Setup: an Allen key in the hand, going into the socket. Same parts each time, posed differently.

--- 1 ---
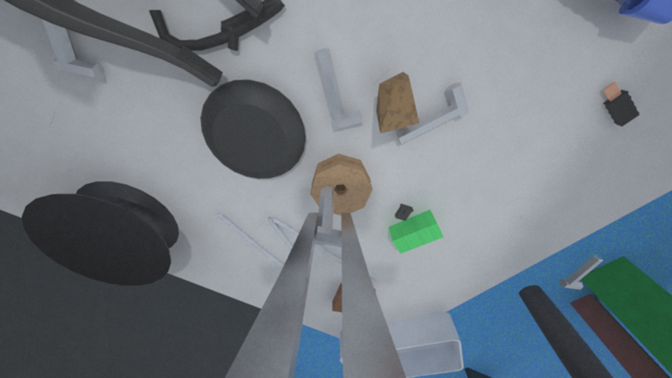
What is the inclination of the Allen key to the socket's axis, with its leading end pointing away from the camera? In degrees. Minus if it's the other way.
0.1

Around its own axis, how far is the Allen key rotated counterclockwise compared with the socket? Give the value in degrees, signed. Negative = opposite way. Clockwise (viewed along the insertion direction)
-19.5

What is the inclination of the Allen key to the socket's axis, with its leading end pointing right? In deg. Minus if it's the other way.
0.6

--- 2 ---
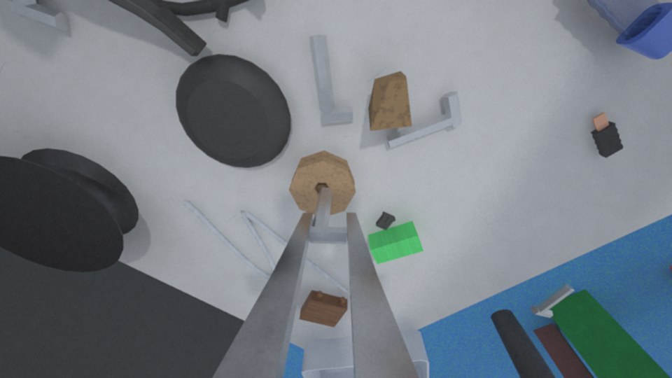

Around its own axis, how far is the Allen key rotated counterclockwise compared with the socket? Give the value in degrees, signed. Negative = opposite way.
2.7

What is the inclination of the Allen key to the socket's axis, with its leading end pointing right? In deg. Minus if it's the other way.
2.4

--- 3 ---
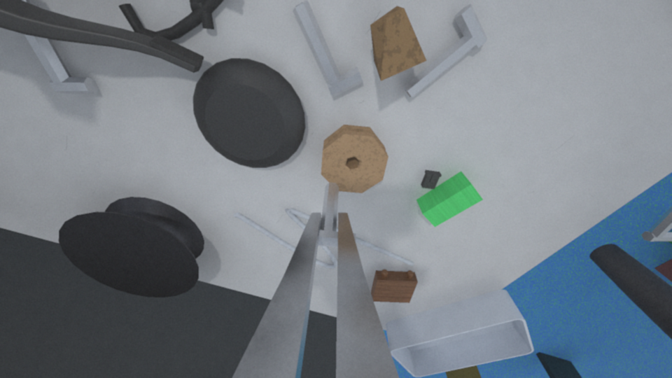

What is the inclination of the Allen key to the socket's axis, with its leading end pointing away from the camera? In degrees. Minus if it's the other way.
-7.5

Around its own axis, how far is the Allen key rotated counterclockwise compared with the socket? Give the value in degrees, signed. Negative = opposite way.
-22.6

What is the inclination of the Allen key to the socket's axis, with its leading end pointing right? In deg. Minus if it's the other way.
2.5

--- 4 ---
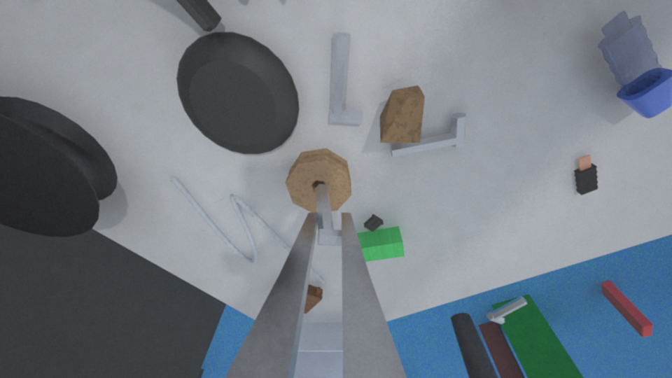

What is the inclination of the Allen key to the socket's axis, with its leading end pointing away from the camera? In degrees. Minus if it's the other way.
-1.2

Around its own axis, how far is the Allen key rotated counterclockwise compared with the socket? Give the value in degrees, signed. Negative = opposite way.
0.7

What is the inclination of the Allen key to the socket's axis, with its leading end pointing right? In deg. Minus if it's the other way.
-7.6

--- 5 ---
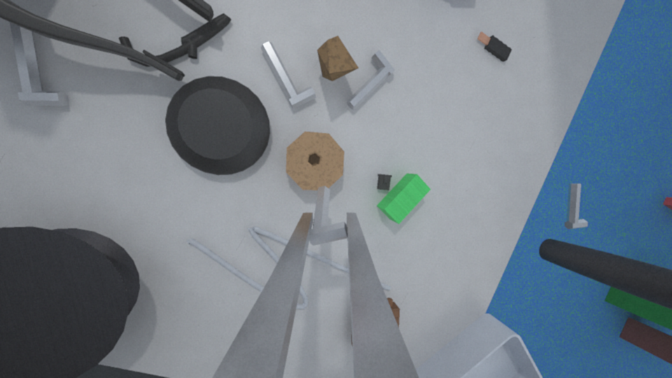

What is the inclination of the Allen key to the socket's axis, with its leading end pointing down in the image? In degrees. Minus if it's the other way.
-27.9

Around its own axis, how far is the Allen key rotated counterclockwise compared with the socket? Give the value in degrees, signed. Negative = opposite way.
0.5

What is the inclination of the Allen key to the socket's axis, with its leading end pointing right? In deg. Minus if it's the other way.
10.8

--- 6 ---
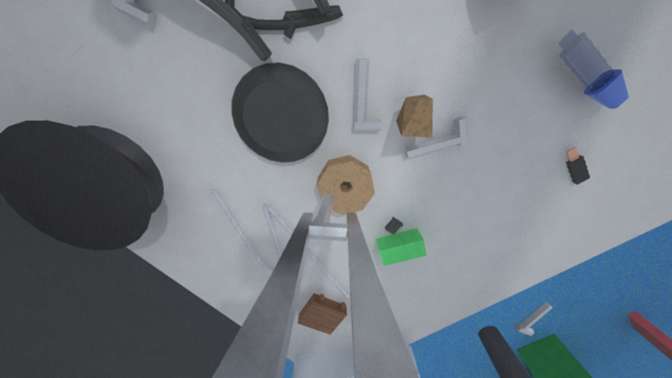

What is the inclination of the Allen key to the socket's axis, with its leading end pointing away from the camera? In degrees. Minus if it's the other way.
3.3

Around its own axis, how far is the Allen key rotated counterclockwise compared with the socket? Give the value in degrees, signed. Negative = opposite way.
7.8

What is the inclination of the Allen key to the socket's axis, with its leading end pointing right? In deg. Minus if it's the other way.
5.9

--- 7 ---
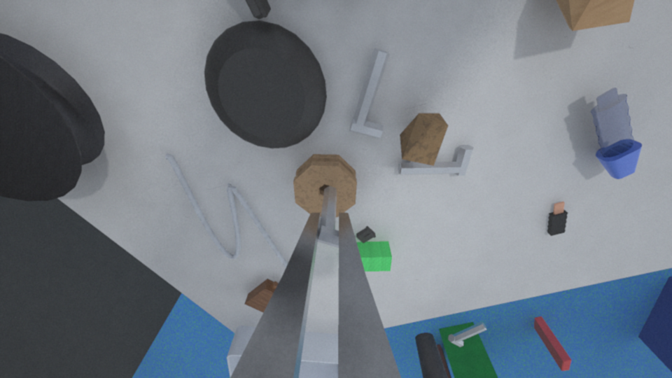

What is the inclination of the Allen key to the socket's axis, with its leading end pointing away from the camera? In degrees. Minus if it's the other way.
0.1

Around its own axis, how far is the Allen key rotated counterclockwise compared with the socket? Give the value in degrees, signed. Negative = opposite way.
1.8

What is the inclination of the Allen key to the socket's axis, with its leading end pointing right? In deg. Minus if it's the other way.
1.1

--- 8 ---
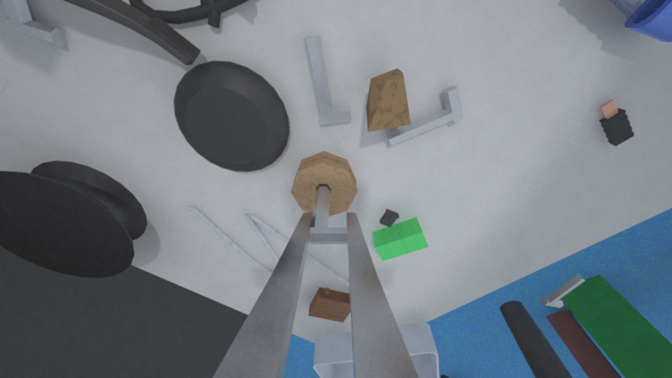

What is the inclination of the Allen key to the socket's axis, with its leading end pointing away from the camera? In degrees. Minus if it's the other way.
0.0

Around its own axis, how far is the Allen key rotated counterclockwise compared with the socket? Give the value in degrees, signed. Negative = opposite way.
0.0

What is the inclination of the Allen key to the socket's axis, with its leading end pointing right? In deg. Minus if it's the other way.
0.0
